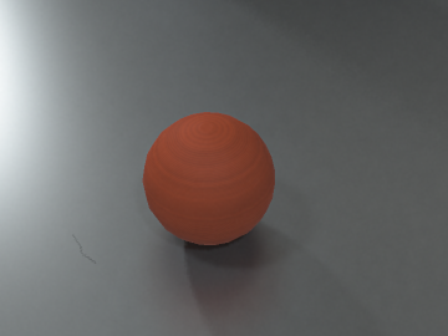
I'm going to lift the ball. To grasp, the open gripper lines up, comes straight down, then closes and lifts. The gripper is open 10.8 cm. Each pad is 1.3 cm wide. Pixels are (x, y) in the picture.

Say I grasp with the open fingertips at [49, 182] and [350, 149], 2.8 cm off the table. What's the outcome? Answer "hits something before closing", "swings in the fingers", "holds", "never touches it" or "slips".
holds
